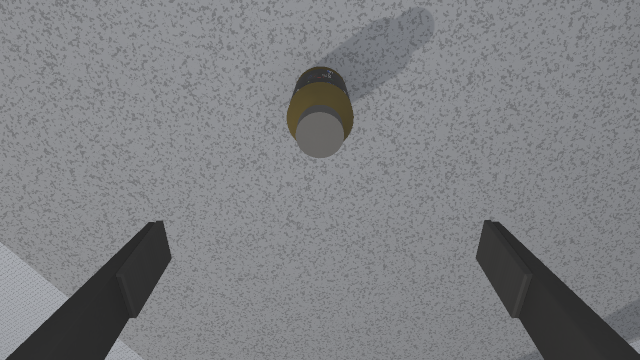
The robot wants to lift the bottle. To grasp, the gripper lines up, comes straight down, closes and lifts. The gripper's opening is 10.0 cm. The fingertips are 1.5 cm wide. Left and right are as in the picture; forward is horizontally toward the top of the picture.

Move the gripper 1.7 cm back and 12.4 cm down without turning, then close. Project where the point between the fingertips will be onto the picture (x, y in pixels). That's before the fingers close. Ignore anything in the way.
(322, 149)

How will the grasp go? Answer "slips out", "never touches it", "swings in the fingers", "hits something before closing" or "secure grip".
slips out

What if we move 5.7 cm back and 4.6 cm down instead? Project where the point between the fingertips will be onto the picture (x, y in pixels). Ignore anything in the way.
(322, 278)

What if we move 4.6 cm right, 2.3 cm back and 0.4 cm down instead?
(449, 285)
